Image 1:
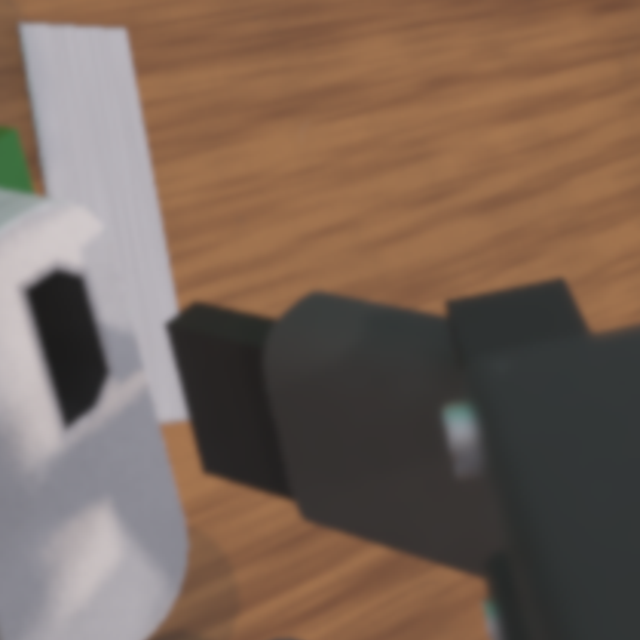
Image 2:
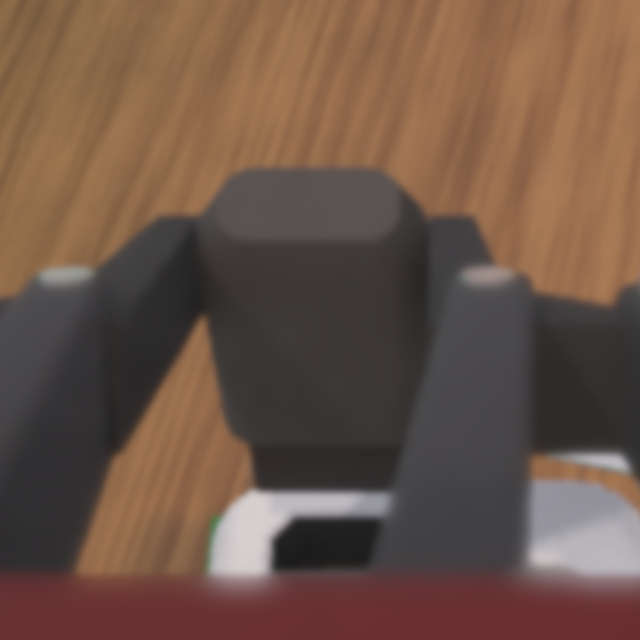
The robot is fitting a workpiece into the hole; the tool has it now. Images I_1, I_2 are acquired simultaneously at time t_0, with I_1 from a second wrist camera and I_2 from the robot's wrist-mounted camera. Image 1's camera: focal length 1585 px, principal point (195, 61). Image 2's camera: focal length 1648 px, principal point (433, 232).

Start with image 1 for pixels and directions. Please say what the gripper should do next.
It's lined up and straight, so slide it straight in.
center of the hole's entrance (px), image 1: (70, 342)
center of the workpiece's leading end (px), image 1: (207, 378)
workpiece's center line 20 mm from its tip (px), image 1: (347, 416)
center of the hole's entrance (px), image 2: (340, 545)
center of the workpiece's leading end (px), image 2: (332, 465)
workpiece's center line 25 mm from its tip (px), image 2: (323, 359)
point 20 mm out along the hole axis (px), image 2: (334, 474)
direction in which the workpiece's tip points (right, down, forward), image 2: [0.00, 0.61, 0.79]
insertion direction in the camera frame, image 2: [0.00, 0.61, 0.79]
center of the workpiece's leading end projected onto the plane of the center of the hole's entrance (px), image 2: (340, 546)
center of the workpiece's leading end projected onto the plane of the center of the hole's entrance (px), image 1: (69, 343)
